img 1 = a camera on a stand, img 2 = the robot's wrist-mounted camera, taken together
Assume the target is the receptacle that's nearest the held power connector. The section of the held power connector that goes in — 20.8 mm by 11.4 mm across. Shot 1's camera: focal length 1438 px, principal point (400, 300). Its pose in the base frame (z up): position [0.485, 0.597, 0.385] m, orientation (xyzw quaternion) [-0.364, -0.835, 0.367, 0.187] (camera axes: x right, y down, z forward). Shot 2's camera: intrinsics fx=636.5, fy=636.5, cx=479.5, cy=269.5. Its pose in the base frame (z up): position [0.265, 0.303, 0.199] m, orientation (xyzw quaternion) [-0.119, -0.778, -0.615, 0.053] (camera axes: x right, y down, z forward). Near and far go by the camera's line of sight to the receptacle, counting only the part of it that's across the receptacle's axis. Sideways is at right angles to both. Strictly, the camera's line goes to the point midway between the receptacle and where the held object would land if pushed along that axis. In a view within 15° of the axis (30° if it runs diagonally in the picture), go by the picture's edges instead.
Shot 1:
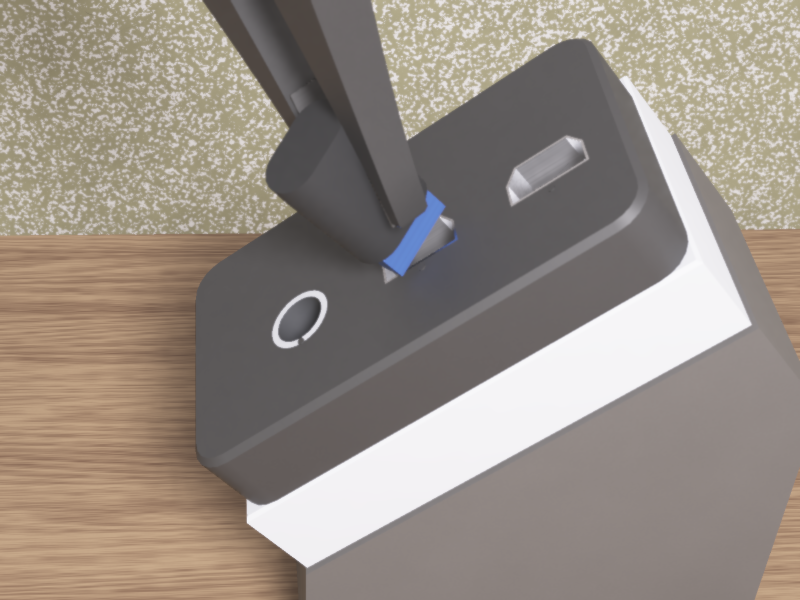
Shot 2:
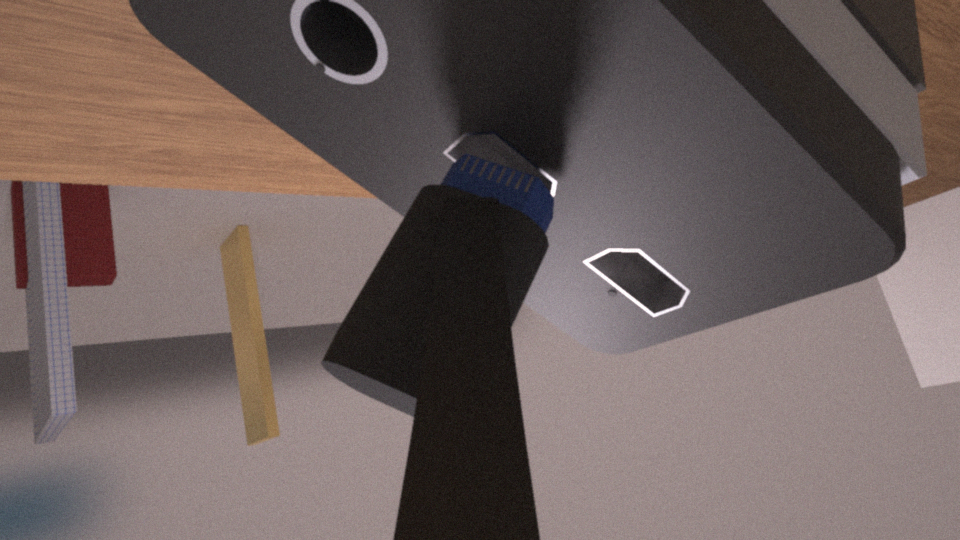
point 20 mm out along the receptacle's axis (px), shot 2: (472, 249)
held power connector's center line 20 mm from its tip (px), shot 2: (457, 269)

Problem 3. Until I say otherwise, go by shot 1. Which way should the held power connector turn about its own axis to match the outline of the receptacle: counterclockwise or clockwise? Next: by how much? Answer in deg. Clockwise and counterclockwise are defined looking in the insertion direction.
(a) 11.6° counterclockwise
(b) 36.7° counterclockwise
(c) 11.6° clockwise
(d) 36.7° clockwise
d

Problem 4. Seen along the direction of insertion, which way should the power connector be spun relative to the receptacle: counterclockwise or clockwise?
It should be spun clockwise.
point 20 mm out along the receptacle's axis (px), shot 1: (371, 198)
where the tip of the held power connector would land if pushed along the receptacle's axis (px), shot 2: (508, 169)
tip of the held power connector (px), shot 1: (409, 235)
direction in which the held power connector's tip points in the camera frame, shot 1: [0.54, 0.42, 0.72]
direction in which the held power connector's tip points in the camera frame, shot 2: [0.42, -0.82, 0.40]
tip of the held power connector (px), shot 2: (503, 182)
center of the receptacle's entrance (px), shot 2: (505, 172)
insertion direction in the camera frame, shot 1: [0.58, 0.57, 0.59]

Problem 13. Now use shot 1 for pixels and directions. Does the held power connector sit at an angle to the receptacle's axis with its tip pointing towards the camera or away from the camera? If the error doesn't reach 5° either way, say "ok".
away

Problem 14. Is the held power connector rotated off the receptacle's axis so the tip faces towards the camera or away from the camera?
away
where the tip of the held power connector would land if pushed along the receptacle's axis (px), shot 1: (417, 243)

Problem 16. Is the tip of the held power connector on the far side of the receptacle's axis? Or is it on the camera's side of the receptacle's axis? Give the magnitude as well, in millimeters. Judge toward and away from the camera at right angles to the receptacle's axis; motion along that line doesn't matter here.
1 mm to the far side

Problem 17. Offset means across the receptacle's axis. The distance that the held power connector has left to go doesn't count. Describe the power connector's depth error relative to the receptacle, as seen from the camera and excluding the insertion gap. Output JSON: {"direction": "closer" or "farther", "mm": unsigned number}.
{"direction": "farther", "mm": 1}
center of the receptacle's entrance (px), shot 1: (418, 245)

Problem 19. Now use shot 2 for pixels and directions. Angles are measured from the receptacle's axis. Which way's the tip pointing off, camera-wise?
Toward the camera.

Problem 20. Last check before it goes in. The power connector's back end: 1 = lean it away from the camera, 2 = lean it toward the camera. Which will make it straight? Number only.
2
